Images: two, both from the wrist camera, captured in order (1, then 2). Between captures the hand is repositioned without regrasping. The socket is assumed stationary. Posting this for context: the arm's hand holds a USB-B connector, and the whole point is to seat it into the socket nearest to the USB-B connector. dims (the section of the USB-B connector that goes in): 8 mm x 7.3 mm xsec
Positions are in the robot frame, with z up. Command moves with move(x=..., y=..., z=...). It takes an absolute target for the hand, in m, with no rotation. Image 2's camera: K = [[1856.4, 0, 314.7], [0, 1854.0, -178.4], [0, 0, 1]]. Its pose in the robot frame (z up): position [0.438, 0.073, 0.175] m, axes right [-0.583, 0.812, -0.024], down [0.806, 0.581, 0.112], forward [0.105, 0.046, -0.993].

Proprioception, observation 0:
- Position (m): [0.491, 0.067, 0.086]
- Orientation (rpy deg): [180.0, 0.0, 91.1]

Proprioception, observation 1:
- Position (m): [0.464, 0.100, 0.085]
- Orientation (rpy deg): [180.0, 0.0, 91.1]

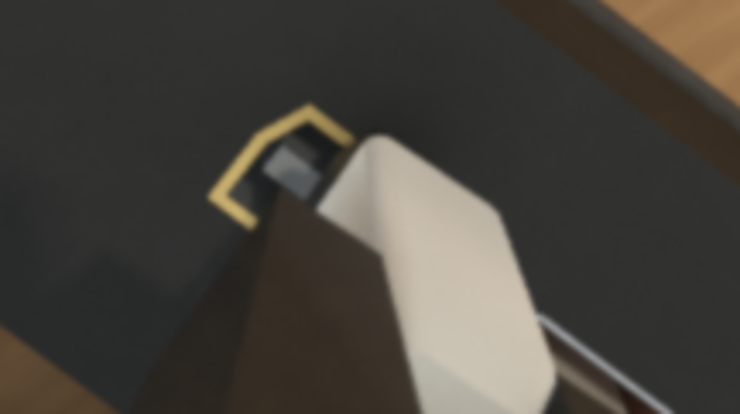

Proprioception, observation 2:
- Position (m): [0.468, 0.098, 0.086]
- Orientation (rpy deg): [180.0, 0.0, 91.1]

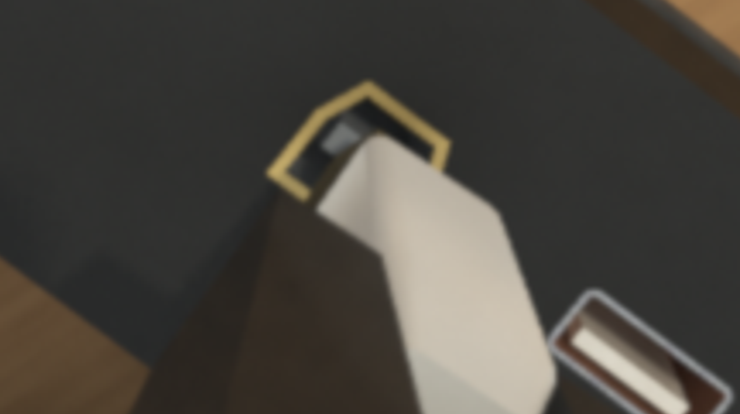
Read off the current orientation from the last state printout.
[180.0, 0.0, 91.1]
